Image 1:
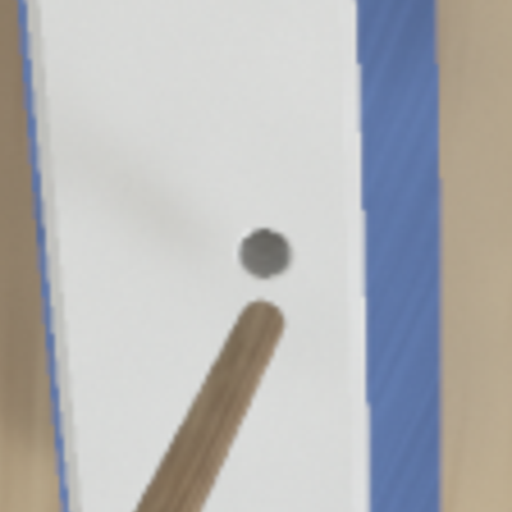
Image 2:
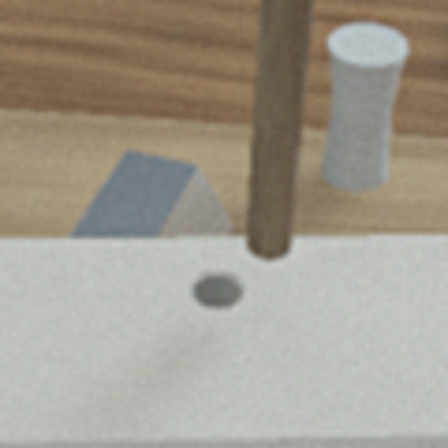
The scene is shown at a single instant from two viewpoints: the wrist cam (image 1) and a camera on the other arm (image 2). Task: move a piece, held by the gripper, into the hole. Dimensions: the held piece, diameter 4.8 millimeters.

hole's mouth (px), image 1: [264, 255]
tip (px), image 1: [261, 322]
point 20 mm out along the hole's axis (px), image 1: [255, 323]
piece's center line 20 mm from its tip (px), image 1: [223, 400]
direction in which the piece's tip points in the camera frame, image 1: [0.23, -0.29, 0.93]
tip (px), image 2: [268, 243]
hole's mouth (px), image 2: [217, 289]
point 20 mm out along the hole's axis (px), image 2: [222, 130]
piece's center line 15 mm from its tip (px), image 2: [277, 133]
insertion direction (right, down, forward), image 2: [-0.02, 0.75, 0.66]
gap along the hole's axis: 6 mm
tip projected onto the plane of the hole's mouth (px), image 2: [265, 289]
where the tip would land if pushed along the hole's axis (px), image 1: [264, 301]
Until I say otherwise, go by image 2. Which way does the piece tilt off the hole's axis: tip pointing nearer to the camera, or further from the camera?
further
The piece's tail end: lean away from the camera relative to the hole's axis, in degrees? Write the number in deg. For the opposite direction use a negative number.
-7
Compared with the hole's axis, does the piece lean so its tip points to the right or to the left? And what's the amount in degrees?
0°
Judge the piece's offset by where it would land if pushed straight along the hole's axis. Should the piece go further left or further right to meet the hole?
left
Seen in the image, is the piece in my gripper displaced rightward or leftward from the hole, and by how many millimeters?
Rightward, 5 mm
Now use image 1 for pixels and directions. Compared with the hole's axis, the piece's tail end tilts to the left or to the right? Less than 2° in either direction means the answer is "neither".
left
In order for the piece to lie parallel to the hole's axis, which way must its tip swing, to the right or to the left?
left
